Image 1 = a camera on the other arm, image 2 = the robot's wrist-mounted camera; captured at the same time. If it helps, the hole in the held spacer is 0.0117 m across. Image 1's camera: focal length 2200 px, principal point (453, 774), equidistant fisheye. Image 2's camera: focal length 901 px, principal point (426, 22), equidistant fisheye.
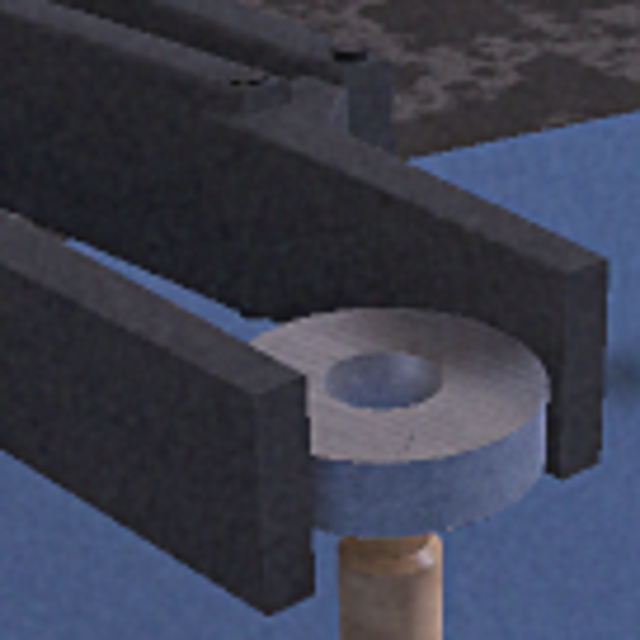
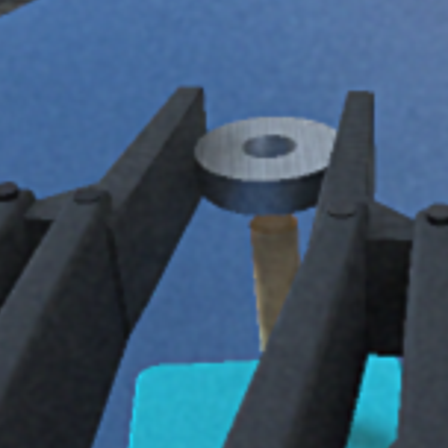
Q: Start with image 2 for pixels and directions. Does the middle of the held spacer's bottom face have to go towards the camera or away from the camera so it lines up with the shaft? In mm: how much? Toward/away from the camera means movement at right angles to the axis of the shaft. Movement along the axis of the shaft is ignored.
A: 0.4 mm away
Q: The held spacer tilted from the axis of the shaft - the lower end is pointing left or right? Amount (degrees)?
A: 0°
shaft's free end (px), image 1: (388, 536)
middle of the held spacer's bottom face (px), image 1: (383, 453)
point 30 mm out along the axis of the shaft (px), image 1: (385, 262)
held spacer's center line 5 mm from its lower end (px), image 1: (383, 408)
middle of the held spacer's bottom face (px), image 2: (271, 180)
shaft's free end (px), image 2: (273, 218)
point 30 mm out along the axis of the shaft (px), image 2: (265, 90)
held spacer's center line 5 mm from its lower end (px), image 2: (270, 159)
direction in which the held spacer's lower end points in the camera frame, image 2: [-0.01, 0.96, 0.29]
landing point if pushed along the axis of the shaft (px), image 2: (274, 218)
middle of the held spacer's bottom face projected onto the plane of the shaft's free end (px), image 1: (385, 536)
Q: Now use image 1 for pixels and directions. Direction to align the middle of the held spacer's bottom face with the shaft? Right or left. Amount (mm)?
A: 0.4 mm right
